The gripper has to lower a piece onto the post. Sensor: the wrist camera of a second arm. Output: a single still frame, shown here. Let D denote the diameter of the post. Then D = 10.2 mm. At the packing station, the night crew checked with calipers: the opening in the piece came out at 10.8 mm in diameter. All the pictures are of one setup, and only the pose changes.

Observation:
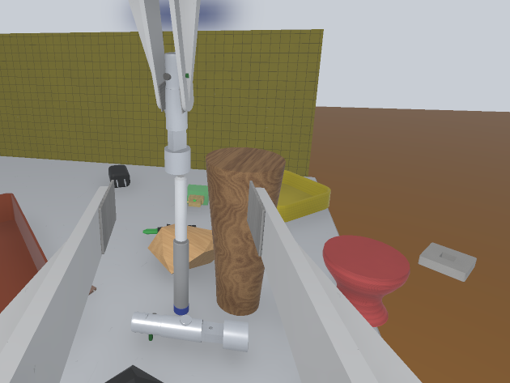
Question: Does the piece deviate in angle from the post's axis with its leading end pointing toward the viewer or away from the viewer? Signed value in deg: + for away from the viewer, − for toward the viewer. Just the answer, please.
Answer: 4
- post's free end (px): [180, 176]
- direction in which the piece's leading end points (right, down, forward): [0.03, 0.93, 0.36]

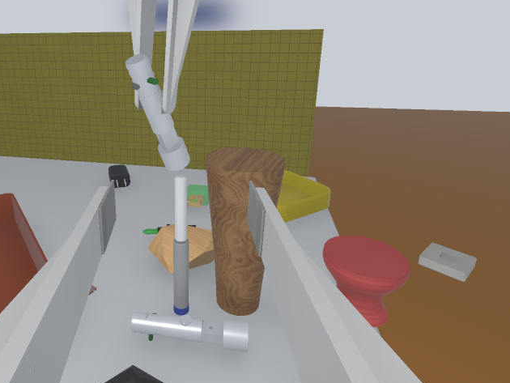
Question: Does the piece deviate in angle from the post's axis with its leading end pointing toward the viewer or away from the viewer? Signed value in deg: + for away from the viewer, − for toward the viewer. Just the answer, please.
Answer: 20
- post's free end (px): [180, 176]
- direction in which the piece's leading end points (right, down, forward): [0.31, 0.76, 0.57]

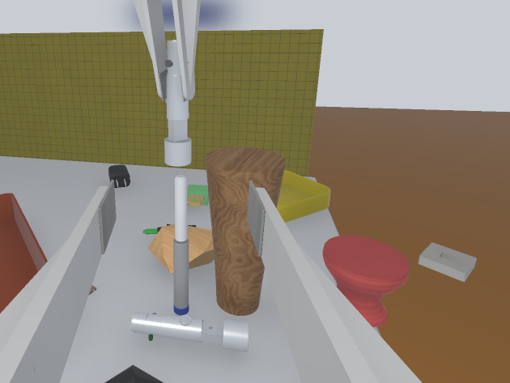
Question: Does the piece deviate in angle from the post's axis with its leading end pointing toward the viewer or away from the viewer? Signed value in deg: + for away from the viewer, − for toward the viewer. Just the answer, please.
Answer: 0
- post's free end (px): [180, 176]
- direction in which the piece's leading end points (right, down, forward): [0.01, 0.96, 0.29]

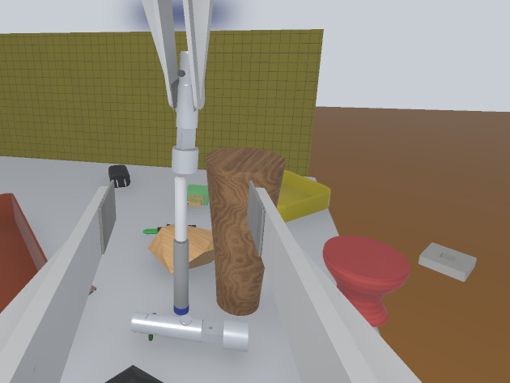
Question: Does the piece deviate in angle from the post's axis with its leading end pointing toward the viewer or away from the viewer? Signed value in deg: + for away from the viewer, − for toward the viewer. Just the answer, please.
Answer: -4
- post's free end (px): [180, 176]
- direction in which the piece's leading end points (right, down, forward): [-0.04, 0.97, 0.23]

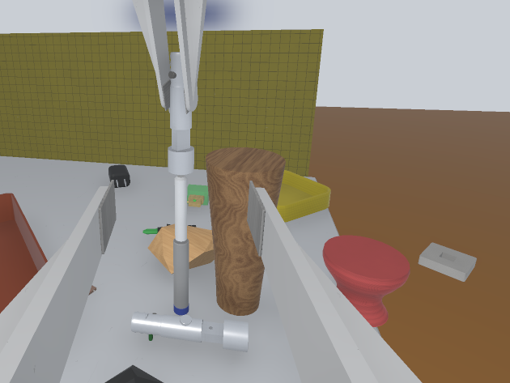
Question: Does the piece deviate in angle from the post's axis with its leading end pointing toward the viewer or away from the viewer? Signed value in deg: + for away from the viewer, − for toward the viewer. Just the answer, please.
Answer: 0
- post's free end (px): [180, 176]
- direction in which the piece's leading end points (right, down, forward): [0.01, 0.96, 0.29]

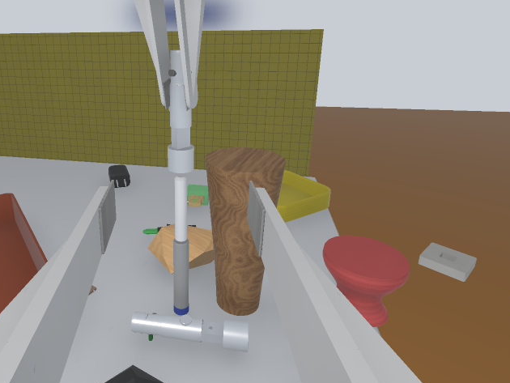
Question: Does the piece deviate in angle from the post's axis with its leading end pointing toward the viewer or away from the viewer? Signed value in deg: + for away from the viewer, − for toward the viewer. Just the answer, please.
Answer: 0
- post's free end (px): [180, 176]
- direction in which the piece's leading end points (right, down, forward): [0.01, 0.96, 0.29]

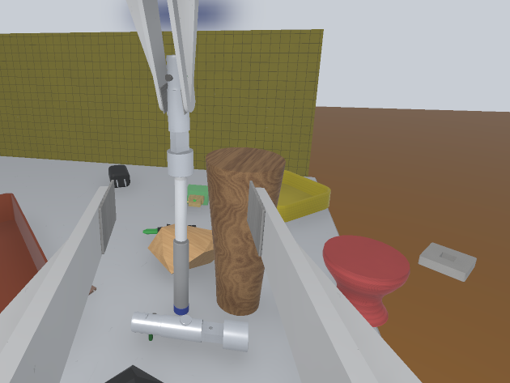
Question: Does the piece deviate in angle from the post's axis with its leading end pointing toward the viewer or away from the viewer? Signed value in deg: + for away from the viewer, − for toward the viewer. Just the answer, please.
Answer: -1
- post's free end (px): [180, 176]
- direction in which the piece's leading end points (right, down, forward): [0.04, 0.96, 0.27]

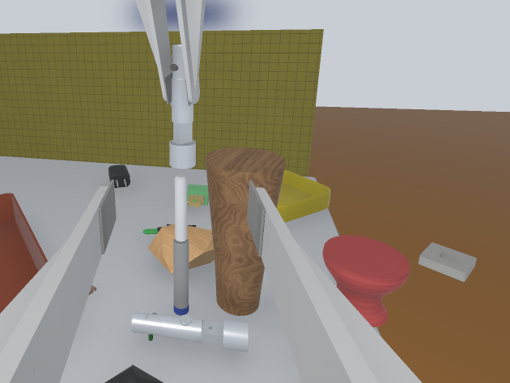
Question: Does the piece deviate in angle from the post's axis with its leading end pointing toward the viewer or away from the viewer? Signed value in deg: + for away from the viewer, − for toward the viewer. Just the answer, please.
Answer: 0
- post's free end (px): [180, 176]
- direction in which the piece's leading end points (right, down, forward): [0.01, 0.96, 0.29]
